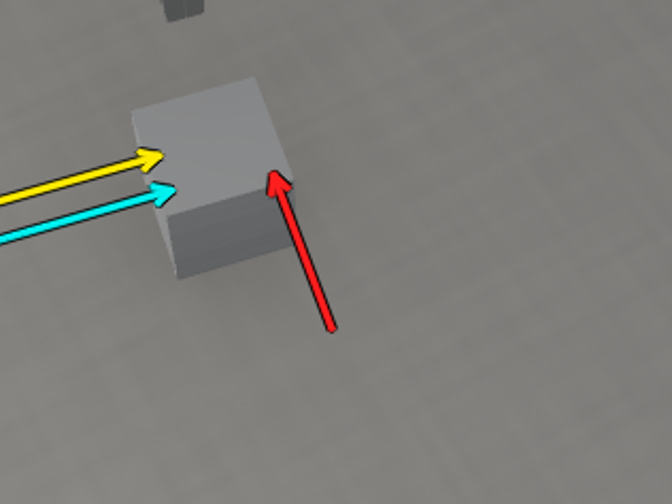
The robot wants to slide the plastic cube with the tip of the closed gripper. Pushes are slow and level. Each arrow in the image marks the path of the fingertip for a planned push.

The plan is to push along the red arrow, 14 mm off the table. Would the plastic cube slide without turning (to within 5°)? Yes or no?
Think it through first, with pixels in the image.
The push goes from (331, 328) to (273, 175).
In the image, it goes mostly up.
The center of mass is at (215, 179). Projected to the push's height, it's at (214, 170).
The push's line passes right of the center of mass.
Pushing up, right of the center of mass, turns it counterclockwise.
Answer: No
